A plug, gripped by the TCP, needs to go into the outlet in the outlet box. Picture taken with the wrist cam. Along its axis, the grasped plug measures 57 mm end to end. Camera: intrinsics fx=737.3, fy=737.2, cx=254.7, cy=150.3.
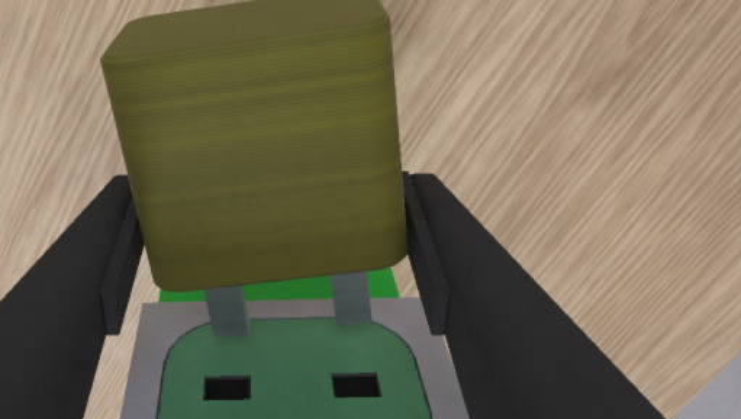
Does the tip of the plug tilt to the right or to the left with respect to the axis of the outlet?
right
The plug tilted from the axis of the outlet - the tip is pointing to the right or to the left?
right
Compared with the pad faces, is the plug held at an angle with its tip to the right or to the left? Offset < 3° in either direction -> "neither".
right
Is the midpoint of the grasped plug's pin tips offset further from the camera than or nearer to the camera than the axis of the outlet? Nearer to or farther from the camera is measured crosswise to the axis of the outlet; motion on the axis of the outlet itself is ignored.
further
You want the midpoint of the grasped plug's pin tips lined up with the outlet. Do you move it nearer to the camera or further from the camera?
nearer
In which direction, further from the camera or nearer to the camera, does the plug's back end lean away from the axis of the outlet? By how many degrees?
further, 3°
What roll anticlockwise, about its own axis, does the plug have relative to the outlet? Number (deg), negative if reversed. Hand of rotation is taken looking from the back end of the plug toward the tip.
-2
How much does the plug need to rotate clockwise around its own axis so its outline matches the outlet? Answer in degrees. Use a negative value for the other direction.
-2
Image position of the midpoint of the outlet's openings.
x=291, y=386
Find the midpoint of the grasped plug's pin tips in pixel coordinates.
x=292, y=325
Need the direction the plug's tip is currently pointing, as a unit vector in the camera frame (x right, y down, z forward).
[0.15, 0.91, 0.39]
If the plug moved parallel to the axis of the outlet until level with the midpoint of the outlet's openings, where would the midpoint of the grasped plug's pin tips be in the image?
x=292, y=345
